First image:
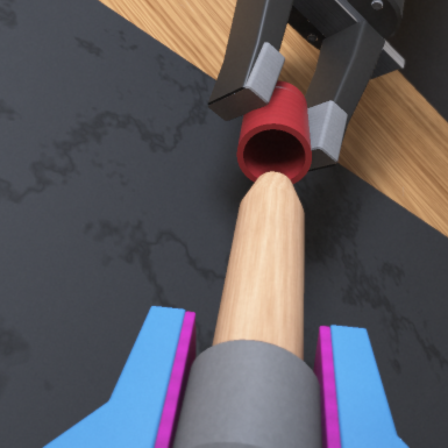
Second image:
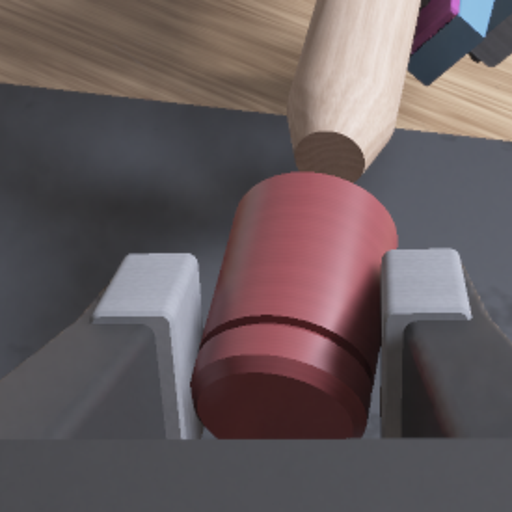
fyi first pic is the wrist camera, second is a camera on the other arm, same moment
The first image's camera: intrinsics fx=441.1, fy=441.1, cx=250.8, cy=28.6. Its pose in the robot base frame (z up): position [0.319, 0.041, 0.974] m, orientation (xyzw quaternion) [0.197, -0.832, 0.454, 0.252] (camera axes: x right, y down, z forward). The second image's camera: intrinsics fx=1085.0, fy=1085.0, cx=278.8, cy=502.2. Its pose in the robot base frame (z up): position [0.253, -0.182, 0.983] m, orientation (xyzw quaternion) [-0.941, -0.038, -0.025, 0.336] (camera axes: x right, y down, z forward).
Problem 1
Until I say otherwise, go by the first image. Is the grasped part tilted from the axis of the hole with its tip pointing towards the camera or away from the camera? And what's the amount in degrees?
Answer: Towards, 2°
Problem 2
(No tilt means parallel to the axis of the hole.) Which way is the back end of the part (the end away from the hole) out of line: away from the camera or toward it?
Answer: Away from the camera
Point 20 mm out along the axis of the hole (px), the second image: [337, 135]
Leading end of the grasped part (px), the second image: [329, 160]
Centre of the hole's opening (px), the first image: [274, 156]
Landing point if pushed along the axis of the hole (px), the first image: [275, 156]
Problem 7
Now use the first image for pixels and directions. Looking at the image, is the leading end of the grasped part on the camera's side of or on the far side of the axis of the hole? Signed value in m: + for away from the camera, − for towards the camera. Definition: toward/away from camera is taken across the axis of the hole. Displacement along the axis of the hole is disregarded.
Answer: 0.0000
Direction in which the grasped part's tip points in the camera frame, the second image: [-0.19, 0.83, -0.52]
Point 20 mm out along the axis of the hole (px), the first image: [272, 201]
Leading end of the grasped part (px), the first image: [274, 187]
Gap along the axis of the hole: 0.0145 m
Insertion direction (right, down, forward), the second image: [-0.18, 0.86, -0.48]
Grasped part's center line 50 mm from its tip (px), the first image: [254, 385]
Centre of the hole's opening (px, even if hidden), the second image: [315, 234]
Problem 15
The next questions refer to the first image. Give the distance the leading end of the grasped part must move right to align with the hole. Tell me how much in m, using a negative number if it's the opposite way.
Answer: -0.0004
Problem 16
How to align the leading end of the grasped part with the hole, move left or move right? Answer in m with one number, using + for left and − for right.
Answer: 0.0004
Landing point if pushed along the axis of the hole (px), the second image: [313, 233]
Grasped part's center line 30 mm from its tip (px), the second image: [360, 35]
